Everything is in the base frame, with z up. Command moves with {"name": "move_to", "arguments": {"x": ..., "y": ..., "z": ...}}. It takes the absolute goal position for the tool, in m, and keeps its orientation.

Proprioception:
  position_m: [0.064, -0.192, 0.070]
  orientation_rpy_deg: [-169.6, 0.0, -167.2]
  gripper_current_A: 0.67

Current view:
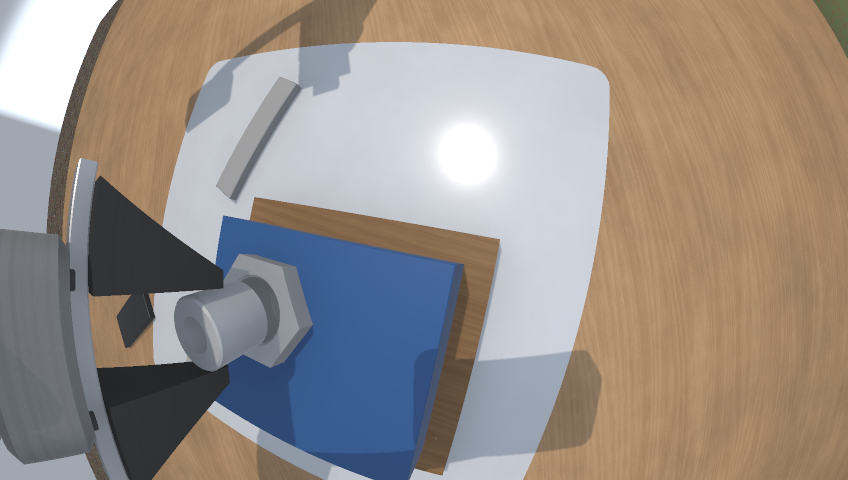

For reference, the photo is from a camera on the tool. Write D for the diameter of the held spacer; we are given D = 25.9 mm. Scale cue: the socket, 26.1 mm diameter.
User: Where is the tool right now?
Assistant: [0.064, -0.192, 0.070]

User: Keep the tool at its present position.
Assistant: {"name": "move_to", "arguments": {"x": 0.064, "y": -0.192, "z": 0.070}}

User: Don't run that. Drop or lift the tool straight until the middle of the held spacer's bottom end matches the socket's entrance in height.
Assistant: {"name": "move_to", "arguments": {"x": 0.064, "y": -0.192, "z": 0.064}}
